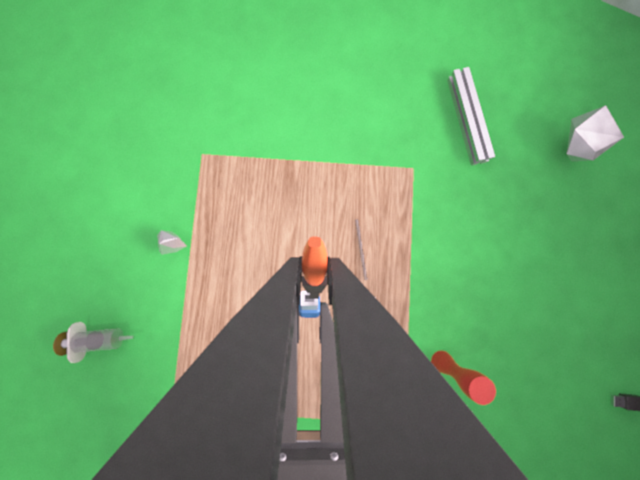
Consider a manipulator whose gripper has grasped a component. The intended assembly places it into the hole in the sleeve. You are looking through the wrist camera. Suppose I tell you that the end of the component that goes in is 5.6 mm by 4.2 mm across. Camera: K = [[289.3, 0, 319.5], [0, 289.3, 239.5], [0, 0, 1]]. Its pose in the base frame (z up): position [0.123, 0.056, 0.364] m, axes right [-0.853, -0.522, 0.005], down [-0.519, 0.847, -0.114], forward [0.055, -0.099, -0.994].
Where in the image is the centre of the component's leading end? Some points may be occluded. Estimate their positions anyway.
[314, 295]
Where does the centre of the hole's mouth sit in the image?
[309, 298]
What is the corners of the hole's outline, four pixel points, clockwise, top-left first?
[304, 294], [314, 294], [314, 302], [304, 302]
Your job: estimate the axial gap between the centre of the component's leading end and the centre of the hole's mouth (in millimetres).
10 mm
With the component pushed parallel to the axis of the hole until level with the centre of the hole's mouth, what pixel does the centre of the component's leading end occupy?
[314, 301]
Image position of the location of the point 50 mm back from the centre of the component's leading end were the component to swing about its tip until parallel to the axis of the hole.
[315, 258]
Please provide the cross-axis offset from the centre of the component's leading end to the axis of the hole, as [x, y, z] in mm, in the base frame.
[3.4, 0.0, -0.7]
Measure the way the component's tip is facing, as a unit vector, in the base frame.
[-0.20, 0.36, -0.91]
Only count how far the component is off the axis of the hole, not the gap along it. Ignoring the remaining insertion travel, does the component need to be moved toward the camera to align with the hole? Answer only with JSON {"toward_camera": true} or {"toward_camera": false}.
{"toward_camera": false}
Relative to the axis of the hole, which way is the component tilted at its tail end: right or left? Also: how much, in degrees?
0 degrees
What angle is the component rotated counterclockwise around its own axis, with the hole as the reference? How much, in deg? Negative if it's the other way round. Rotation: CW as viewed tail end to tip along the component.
0
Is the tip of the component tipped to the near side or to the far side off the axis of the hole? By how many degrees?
near side, 1 degree
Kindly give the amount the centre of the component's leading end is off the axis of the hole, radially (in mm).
3 mm
